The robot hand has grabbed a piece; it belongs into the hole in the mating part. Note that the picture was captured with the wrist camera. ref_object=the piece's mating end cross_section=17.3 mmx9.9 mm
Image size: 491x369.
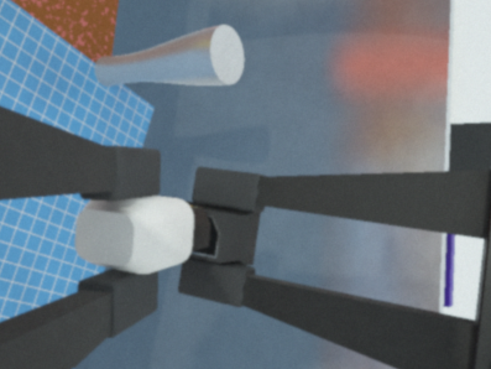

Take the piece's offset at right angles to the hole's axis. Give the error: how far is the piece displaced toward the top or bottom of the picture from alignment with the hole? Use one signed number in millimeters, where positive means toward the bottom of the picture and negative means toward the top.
-2.5 mm

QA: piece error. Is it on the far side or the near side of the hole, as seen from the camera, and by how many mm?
Near side, 0.8 mm

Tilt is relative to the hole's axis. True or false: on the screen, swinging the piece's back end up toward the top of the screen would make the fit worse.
False
